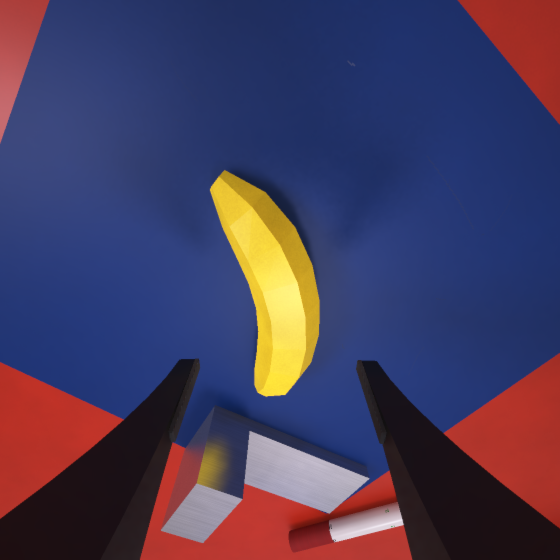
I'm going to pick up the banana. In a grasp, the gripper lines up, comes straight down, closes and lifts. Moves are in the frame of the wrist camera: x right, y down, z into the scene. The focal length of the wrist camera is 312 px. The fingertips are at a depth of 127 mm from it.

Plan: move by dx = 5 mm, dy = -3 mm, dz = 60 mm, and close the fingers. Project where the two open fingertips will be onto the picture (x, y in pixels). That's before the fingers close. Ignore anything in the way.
[234, 331] and [340, 332]

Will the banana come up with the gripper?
Yes
